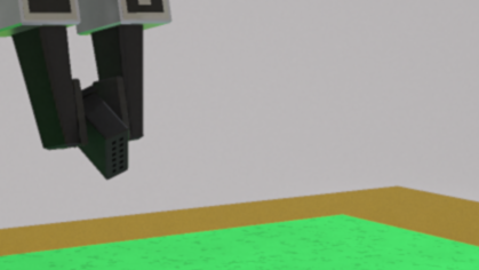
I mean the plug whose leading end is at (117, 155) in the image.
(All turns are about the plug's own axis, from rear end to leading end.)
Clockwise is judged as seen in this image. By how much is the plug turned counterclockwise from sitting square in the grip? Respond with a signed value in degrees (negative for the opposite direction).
+26
